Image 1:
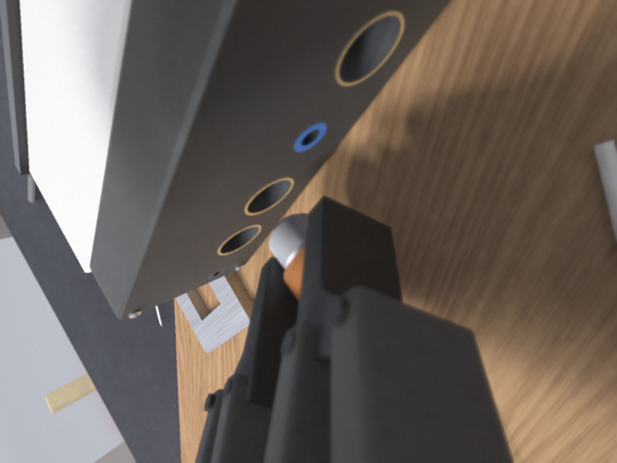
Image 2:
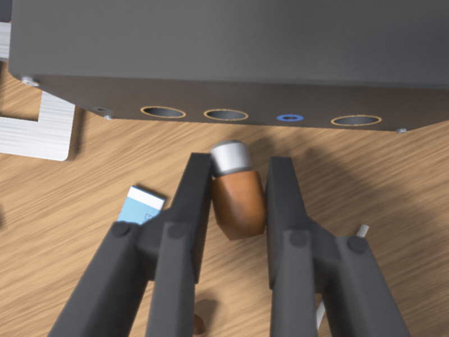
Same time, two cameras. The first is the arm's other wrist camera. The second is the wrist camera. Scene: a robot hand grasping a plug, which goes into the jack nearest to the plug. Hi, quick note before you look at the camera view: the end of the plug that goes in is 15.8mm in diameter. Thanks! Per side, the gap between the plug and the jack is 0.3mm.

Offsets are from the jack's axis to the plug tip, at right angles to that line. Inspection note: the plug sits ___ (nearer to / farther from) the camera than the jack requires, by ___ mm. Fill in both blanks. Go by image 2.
Nearer to, 2.5 mm

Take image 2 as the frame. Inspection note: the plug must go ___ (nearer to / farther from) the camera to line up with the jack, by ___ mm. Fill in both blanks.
Farther from, 2.5 mm

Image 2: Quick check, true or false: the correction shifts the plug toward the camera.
False

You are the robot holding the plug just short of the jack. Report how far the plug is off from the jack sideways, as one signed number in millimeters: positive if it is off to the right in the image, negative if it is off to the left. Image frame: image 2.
+0.9 mm

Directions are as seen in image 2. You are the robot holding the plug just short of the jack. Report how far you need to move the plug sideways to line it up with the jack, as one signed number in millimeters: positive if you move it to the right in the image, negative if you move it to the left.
-0.9 mm

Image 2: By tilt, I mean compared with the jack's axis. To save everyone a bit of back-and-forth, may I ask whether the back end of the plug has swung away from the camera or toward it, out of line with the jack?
Toward

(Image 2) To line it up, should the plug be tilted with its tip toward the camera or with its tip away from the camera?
Tilt it 11° with its tip toward the camera.

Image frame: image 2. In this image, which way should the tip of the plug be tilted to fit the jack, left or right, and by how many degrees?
Right, 15 degrees
